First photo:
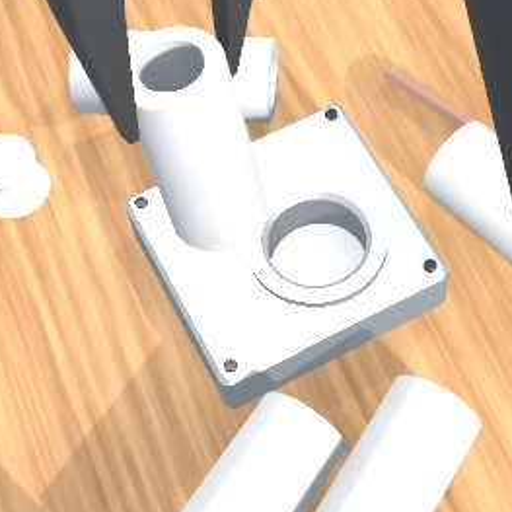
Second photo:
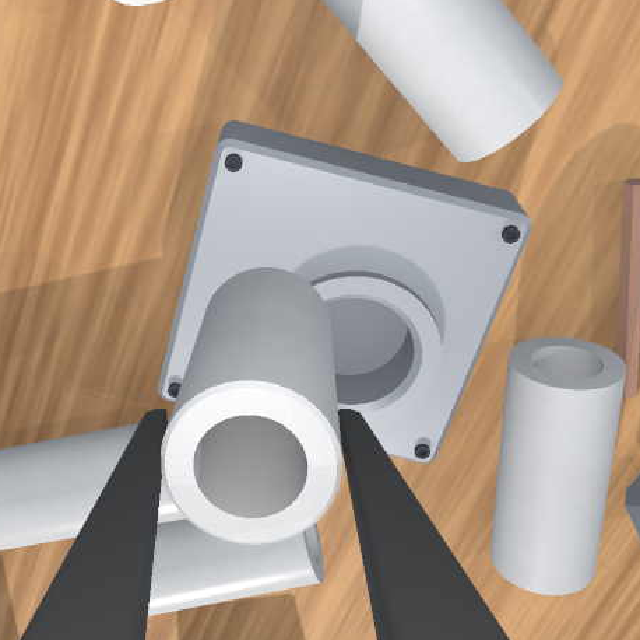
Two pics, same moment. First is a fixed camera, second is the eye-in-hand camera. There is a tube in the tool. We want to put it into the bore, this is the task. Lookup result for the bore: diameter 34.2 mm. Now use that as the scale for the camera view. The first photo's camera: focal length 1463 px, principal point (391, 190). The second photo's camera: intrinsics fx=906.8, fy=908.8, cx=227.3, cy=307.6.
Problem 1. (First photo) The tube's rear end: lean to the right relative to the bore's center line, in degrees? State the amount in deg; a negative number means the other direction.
-4
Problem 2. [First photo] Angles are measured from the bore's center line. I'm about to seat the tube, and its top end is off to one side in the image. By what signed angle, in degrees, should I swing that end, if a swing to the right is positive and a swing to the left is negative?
4°
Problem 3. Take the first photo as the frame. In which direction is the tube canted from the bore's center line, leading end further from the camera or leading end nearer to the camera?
nearer
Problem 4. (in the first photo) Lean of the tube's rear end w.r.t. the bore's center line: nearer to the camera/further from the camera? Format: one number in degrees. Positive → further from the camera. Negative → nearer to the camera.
6
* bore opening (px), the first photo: (316, 238)
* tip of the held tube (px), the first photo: (219, 211)
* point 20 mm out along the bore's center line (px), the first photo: (313, 209)
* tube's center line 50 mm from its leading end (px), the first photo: (187, 116)
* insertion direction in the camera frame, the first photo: [0.00, 0.51, 0.86]
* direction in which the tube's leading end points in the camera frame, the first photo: [0.10, 0.58, 0.81]
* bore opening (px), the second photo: (353, 356)
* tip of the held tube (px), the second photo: (266, 329)
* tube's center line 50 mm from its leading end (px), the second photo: (256, 411)
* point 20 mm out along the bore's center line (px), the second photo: (357, 392)
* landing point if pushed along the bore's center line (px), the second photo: (269, 291)
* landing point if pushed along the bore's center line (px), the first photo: (226, 245)
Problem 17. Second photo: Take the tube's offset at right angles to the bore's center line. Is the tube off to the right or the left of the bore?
It's off to the left.
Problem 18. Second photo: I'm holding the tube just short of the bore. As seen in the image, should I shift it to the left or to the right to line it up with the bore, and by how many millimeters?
To the right, 22.8 mm
